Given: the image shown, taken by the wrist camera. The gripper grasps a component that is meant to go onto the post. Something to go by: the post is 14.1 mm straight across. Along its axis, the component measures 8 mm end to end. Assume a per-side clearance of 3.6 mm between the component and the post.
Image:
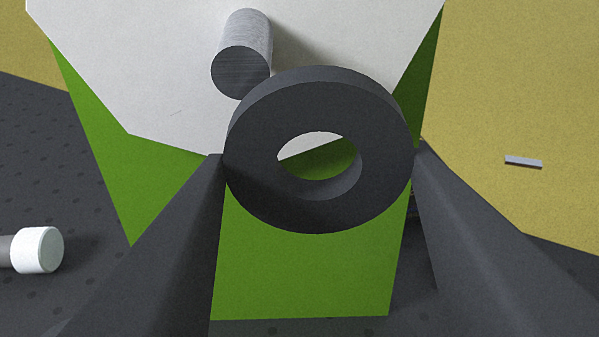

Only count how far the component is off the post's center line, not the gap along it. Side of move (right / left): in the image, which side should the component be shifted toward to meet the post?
Left

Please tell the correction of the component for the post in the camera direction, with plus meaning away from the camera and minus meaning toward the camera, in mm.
-17.7 mm
